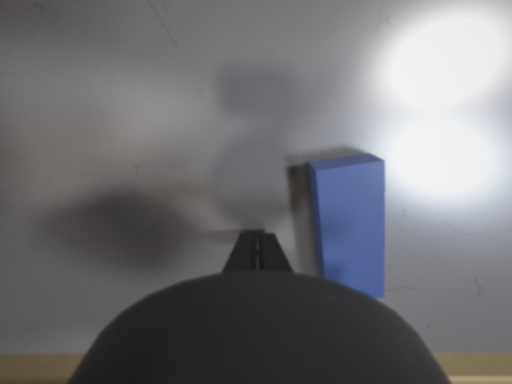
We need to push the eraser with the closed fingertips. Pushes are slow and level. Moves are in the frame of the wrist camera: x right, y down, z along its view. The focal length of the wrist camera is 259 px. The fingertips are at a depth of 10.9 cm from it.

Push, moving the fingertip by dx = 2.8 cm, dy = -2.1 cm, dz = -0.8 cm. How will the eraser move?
It slides, and turns clockwise by about 25° (seen from above).

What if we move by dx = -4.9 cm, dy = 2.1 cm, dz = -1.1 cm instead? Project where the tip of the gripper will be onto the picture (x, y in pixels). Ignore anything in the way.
(127, 303)

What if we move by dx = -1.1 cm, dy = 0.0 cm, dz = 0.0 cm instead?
(232, 242)

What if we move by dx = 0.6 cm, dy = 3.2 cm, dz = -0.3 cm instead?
(272, 321)
